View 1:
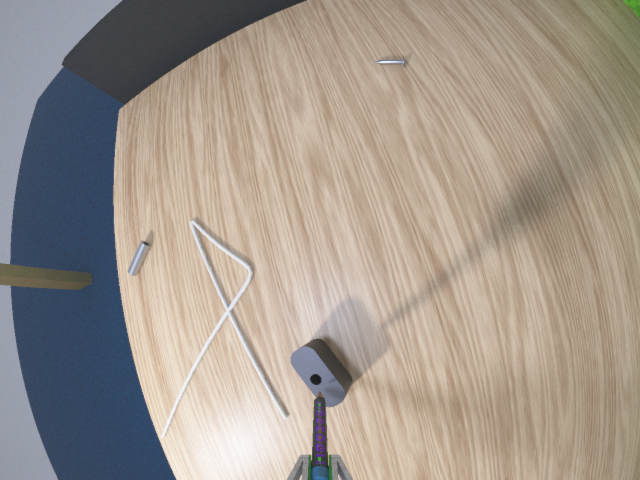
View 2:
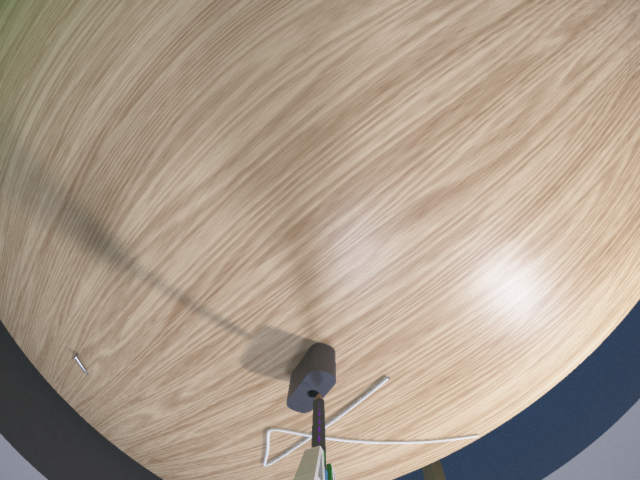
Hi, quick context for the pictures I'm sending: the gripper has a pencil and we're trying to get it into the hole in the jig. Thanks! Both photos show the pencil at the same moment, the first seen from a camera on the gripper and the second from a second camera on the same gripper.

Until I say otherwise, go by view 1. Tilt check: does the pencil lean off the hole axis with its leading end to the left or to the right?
Left
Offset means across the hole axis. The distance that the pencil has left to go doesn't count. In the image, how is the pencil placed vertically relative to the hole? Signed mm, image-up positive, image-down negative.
-8 mm
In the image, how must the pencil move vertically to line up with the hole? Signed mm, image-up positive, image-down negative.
+8 mm
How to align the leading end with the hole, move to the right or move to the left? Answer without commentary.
Left
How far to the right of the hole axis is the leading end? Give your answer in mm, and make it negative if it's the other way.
5
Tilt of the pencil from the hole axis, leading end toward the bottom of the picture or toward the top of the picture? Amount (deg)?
Up, 9°
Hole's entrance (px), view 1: (315, 379)
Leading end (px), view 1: (320, 391)
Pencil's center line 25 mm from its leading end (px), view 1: (320, 408)
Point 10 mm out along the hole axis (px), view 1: (312, 383)
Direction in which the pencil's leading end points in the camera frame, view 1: [0.00, 0.00, 1.00]
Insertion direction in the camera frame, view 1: [0.26, 0.14, 0.96]
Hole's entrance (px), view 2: (312, 393)
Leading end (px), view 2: (319, 393)
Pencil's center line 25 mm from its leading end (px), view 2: (318, 409)
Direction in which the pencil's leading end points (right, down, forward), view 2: [0.00, 0.00, 1.00]
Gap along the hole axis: 6 mm
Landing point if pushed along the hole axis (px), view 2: (319, 387)
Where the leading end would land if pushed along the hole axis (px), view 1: (321, 389)
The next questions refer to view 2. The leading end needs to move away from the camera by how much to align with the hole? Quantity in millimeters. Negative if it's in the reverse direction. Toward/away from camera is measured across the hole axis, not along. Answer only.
8
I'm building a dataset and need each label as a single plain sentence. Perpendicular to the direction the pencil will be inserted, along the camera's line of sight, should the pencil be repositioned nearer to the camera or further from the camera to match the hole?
It should be repositioned further from the camera.
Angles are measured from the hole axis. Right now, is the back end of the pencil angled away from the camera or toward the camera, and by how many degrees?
Toward the camera, 17 degrees
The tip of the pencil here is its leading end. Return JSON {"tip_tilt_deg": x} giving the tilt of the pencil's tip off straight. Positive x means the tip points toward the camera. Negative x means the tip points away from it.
{"tip_tilt_deg": -17}
